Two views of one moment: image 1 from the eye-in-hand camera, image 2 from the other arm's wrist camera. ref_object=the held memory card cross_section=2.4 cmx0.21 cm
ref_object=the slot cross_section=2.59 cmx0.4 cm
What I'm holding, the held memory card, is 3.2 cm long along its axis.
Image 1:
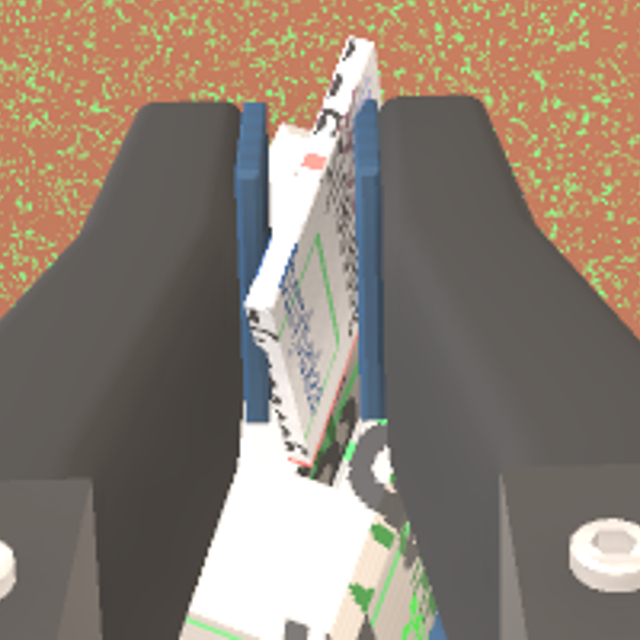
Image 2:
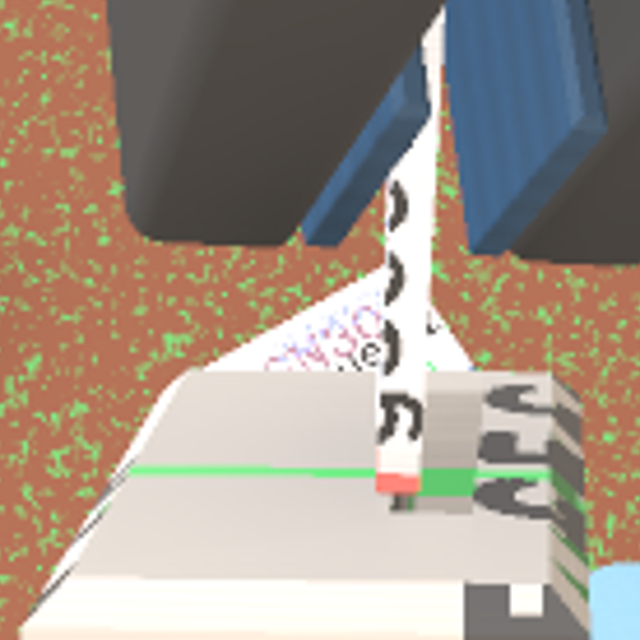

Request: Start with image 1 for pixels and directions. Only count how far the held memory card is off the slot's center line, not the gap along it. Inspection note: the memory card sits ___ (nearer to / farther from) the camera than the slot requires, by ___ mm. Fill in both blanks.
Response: Farther from, 1.1 mm
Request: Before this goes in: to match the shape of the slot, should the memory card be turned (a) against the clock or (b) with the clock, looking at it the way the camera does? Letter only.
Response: b
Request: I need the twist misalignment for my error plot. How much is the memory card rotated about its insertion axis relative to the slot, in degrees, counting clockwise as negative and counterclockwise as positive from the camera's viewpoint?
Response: 3.3°
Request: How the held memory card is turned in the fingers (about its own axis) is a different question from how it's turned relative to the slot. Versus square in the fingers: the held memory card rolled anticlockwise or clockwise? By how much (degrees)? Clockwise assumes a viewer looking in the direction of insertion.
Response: 19.8 deg clockwise
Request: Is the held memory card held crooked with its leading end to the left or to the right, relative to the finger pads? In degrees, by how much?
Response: 3.8 deg right
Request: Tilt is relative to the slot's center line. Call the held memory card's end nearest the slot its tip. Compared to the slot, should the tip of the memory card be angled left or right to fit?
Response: Right.
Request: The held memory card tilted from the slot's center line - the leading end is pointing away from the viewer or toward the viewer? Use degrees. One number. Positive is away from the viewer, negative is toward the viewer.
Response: 1.7
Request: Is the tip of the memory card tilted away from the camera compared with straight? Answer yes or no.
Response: yes
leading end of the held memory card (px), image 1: (345, 339)
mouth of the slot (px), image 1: (371, 347)
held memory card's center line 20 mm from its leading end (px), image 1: (325, 237)
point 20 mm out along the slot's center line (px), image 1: (343, 243)
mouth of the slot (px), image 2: (441, 447)
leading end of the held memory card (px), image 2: (396, 434)
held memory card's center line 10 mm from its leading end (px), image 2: (406, 249)
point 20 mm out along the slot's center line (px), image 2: (442, 67)
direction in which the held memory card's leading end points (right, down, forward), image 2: [-0.05, 0.95, 0.31]
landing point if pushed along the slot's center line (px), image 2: (396, 448)
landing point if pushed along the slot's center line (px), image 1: (346, 342)
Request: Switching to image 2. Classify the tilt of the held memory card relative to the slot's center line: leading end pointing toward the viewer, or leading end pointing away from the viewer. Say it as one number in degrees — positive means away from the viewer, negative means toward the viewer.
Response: 0.0
